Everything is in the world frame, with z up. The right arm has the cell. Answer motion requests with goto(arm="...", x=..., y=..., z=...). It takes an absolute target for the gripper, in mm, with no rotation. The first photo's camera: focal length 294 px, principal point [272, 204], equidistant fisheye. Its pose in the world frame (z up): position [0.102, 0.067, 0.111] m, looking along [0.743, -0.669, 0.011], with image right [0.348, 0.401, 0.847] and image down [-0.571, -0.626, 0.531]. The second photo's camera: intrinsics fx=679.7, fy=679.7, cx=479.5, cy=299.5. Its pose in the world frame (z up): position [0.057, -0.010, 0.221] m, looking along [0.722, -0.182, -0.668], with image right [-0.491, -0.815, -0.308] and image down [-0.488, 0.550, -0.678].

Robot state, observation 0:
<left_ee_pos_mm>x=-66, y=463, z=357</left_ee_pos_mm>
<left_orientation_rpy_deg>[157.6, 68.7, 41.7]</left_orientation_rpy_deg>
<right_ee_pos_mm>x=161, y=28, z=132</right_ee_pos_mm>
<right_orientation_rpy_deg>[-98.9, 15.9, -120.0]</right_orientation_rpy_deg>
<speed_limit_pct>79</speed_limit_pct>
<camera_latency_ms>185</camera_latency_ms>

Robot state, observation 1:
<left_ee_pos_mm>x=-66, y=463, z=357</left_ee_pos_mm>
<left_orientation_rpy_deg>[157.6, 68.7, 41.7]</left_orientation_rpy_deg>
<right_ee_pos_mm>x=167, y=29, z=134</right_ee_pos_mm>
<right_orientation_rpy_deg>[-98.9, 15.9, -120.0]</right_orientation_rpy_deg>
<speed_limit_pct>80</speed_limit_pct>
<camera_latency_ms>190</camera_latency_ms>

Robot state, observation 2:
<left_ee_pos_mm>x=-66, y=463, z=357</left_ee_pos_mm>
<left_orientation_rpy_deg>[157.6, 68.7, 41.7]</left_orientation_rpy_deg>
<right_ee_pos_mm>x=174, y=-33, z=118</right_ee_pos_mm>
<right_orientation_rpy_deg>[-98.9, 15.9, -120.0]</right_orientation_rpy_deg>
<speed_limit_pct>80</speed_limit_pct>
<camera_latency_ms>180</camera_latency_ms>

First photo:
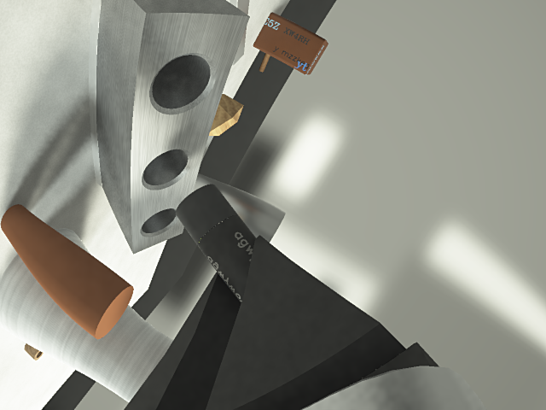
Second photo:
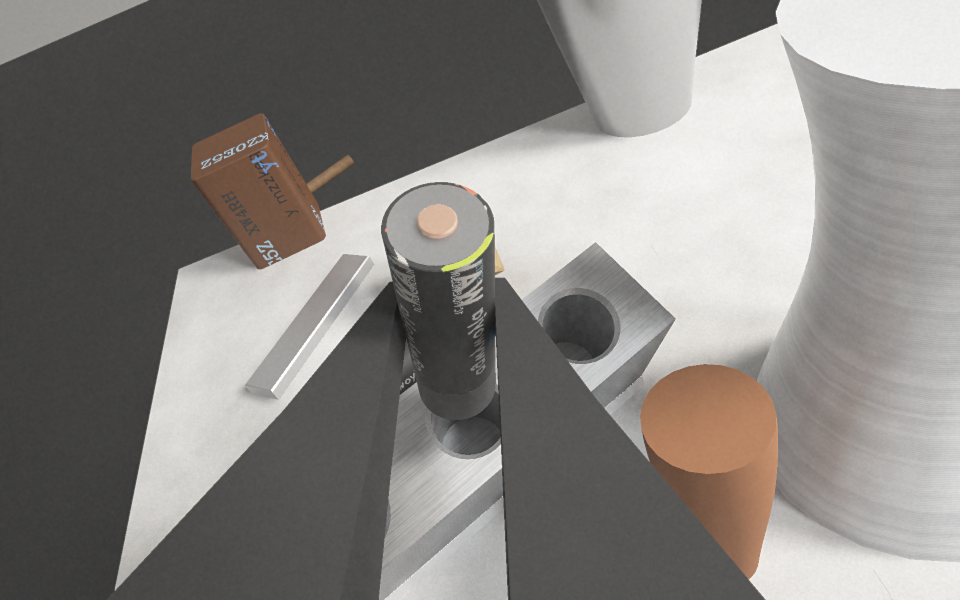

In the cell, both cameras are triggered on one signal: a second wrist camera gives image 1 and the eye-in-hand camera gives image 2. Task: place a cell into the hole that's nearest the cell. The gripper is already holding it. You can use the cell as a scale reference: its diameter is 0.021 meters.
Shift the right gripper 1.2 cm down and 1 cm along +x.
goto(arm="right", x=184, y=-33, z=106)
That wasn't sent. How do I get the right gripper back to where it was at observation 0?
goto(arm="right", x=161, y=28, z=132)
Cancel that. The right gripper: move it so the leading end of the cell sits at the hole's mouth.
goto(arm="right", x=178, y=-32, z=99)
